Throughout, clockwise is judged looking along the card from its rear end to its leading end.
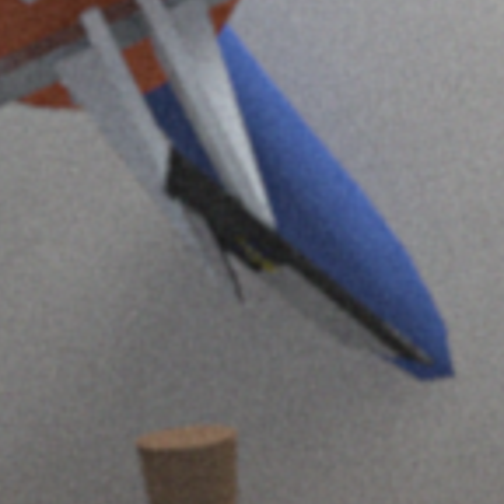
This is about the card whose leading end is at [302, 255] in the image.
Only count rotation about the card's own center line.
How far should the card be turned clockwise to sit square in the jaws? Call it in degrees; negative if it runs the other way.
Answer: -25
